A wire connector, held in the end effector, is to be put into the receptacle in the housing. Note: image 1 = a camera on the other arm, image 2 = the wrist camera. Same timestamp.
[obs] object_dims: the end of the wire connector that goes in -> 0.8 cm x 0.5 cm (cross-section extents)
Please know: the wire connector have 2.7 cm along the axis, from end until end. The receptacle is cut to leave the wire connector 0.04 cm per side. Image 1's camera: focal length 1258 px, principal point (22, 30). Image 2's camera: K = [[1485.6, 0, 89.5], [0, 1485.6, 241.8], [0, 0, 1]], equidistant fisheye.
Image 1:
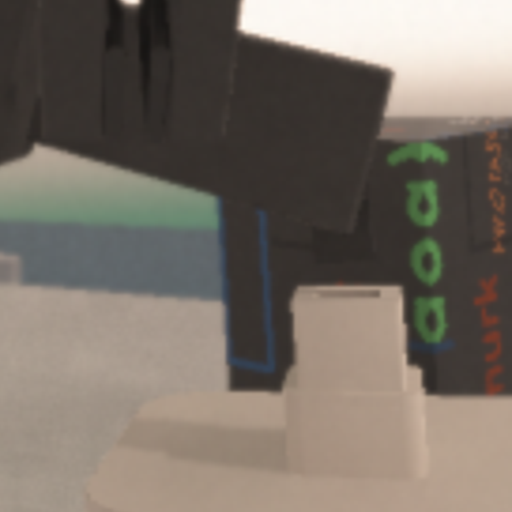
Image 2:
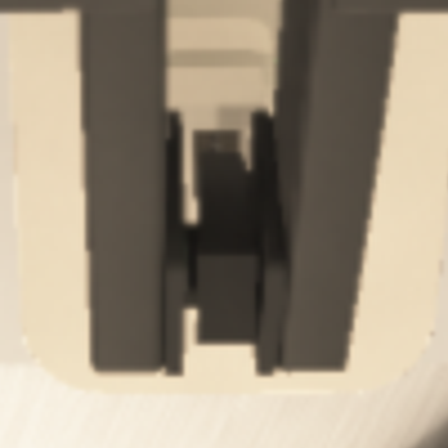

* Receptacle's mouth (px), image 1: (347, 293)
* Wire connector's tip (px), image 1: (345, 259)
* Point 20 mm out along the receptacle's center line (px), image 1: (338, 151)
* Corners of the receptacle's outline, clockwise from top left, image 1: (316, 289), (380, 289), (379, 298), (314, 298)
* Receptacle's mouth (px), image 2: (218, 164)
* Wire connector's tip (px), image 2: (220, 184)
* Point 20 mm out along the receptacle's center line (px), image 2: (228, 248)
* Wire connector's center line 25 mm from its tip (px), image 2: (225, 289)
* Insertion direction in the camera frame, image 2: [0.03, -0.47, 0.88]
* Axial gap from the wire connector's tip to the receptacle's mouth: 4.8 mm
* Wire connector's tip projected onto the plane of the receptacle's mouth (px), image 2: (218, 165)
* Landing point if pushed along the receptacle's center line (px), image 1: (348, 293)
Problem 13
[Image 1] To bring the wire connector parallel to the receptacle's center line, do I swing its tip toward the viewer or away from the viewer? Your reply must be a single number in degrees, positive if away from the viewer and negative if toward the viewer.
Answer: -2
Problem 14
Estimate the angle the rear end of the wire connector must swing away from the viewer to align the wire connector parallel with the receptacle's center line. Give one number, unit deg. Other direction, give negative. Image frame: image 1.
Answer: +2
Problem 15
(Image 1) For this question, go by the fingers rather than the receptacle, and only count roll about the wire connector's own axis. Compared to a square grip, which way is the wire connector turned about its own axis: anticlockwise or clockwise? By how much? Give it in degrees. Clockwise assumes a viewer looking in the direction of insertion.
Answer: 0 degrees
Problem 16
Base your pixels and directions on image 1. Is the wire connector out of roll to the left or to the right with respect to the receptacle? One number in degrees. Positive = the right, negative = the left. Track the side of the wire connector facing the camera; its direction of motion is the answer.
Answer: 0
